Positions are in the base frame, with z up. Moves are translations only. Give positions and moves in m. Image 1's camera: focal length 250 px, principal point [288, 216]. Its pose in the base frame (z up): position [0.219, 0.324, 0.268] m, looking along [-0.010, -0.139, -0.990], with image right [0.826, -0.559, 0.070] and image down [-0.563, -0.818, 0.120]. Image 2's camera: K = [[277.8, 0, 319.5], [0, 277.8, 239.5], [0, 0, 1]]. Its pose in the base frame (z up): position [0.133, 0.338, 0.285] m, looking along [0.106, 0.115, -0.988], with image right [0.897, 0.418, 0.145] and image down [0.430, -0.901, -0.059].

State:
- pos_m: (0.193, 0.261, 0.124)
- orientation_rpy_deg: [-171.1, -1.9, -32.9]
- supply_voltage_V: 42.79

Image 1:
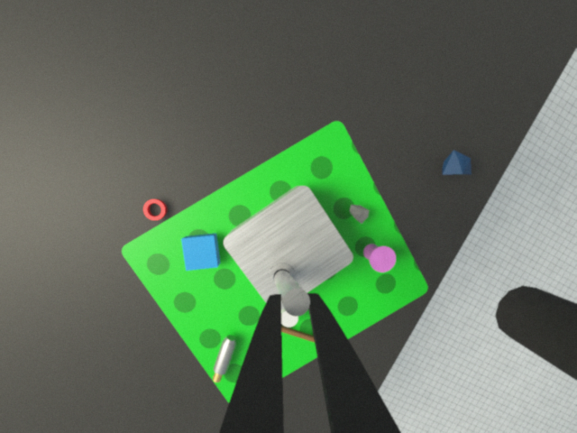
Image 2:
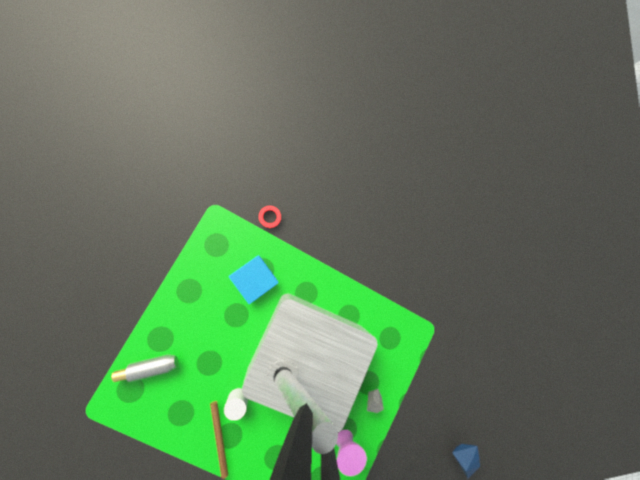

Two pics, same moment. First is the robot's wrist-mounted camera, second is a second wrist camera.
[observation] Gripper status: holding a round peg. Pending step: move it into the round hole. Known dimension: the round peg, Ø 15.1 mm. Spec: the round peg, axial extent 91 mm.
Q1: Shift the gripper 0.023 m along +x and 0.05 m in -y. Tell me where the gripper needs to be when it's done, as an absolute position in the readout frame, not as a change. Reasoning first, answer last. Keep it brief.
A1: Now at (0.193, 0.261, 0.124)
Move by (0.023, -0.050, 0.000)
x: 0.193 + 0.023 = 0.216
y: 0.261 - 0.050 = 0.211
z: 0.124 + 0.000 = 0.124
=> (0.216, 0.211, 0.124)
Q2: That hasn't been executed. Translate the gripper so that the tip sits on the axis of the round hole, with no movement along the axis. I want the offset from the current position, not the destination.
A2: (-0.001, -0.001, 0.000)
